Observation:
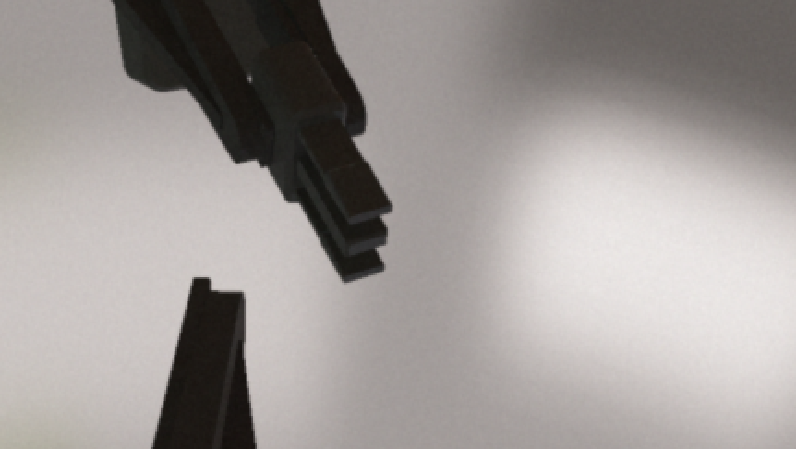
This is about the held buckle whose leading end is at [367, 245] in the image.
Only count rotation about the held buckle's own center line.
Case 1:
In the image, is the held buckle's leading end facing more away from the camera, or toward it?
toward
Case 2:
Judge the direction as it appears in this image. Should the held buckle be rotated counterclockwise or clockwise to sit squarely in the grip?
clockwise
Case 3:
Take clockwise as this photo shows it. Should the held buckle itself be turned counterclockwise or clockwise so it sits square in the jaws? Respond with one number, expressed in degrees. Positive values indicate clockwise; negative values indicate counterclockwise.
3
